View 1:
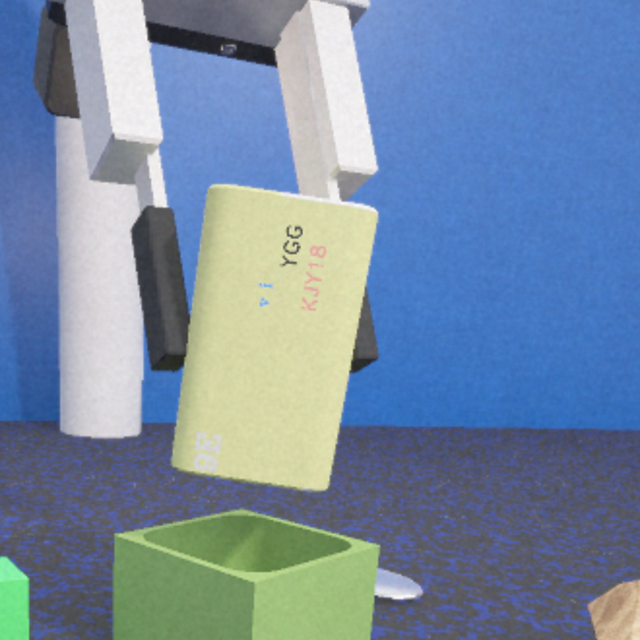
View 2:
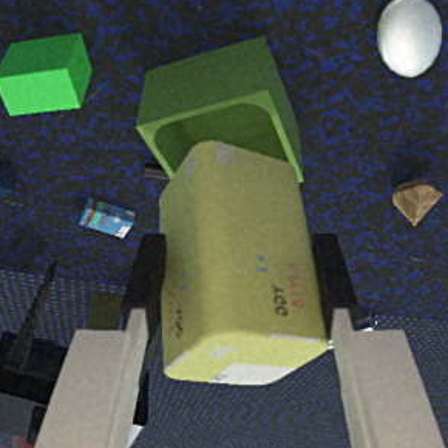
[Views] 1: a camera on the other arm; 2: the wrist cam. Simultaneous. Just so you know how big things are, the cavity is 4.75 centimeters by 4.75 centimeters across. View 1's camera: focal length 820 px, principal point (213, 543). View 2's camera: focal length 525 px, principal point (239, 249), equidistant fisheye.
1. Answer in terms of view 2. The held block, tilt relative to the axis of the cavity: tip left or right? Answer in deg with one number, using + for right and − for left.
-6
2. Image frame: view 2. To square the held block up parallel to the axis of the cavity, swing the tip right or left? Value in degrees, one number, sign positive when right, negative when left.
6
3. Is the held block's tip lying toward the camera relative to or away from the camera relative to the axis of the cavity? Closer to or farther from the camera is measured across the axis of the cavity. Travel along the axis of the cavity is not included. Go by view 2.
toward
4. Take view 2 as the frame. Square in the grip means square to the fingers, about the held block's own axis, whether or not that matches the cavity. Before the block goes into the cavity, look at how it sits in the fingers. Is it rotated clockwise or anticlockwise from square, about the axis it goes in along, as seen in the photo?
It's rotated clockwise from square.
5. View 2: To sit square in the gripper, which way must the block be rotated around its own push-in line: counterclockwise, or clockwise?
It must be rotated counterclockwise, by 29 degrees.
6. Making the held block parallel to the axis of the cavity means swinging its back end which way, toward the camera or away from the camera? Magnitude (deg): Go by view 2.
toward, 2 deg
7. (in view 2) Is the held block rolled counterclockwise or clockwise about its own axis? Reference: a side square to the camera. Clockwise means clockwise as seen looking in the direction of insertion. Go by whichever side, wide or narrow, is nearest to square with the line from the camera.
clockwise
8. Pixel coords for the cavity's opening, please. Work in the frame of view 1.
(247, 540)
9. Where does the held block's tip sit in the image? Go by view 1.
(249, 469)
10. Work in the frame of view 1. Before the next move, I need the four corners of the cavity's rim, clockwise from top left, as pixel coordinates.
(127, 535), (242, 511), (366, 544), (254, 577)
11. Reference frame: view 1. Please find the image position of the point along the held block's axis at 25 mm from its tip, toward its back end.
(263, 379)
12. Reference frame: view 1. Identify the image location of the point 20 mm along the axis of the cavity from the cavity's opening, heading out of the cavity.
(251, 470)
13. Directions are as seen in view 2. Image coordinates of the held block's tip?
(226, 185)
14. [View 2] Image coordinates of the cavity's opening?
(224, 154)
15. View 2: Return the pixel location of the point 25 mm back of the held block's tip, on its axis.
(232, 241)
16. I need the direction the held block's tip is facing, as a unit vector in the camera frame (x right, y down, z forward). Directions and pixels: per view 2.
[-0.10, -0.85, 0.52]
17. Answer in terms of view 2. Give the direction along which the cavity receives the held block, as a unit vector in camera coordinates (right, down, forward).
[0.00, -0.83, 0.55]
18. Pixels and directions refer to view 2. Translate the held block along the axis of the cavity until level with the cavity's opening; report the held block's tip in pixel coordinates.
(227, 148)
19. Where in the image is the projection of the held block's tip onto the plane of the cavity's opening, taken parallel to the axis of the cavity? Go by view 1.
(245, 536)
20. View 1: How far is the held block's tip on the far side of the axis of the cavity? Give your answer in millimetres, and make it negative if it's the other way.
3.8
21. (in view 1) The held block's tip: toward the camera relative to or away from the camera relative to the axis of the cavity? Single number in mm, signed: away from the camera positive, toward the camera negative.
3.8
